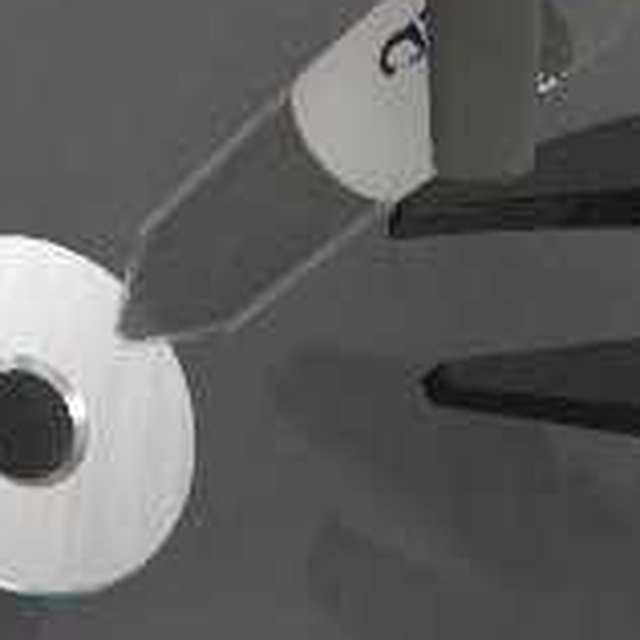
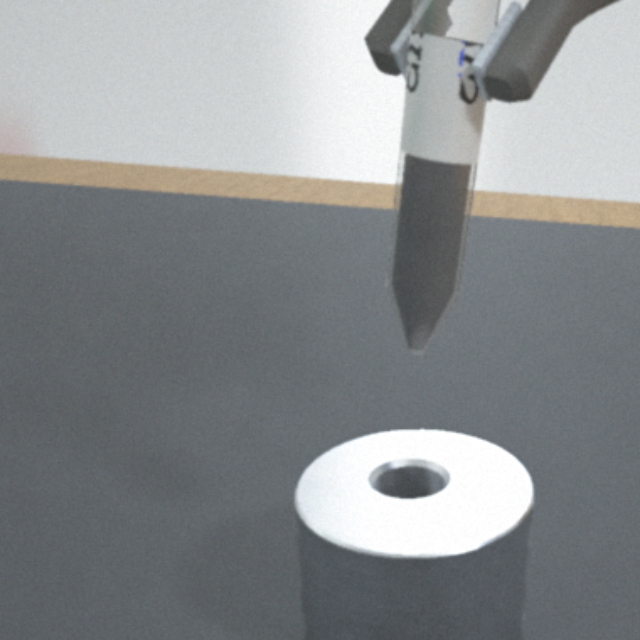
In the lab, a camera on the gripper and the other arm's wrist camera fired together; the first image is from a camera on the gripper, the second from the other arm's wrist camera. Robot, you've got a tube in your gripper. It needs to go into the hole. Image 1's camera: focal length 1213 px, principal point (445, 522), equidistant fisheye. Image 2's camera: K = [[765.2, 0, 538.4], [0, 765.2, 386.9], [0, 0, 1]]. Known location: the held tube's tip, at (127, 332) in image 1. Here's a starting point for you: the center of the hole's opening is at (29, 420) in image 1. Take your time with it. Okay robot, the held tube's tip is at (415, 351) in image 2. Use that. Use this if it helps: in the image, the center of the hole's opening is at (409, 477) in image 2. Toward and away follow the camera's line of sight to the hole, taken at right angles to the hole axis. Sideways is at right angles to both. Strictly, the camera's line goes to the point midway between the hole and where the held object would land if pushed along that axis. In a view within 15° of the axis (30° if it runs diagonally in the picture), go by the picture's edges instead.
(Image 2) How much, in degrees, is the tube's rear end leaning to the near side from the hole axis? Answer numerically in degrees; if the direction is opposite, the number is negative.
1
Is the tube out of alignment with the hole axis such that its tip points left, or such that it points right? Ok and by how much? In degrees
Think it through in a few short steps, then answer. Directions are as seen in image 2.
Tip at (415, 351)
50 mm back along its center line: (449, 67)
If it were straight, that would be at (417, 62)
The difference has a component of 31.9 px right
At about 6.27 px/mm, that's 31.9 / 6.27 = 5.1 mm
Its rear end leans asin(5.1 / 50) = 6° that way, so its tip points left
Final answer: Left, 6°
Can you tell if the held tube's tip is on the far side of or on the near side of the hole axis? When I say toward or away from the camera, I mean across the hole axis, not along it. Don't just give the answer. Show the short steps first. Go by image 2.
Image 2: tip at (415, 351), hole at (409, 477)
Image 1: tip at (127, 332), hole at (29, 420)
Let g be the gap along the axis, d the offset away from image 2's camera, and s the offset to the right in image 2
s ≈ 0.9 mm
In image 2 it looks 23.6 mm out along the axis: 0.86 g + 0.51 d = 23.6
In image 1 it looks 13.3 mm out along the axis: 0.55 g - 0.78 d + 0.31 s = 13.3
Solving: g = 26.3 mm, d = 1.9 mm
Final answer: Far side
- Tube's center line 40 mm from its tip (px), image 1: (386, 107)
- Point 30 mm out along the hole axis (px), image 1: (163, 325)
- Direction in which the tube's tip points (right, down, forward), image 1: [-0.69, 0.35, 0.64]
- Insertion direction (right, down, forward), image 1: [-0.71, 0.25, 0.66]
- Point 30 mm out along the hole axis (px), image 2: (410, 336)
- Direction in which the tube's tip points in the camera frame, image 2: [-0.18, 0.90, 0.41]
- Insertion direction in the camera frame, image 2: [-0.07, 0.91, 0.40]
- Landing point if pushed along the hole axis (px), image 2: (414, 472)
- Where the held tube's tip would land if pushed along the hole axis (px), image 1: (13, 415)
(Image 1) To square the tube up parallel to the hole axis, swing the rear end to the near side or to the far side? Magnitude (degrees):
Near side, 4°
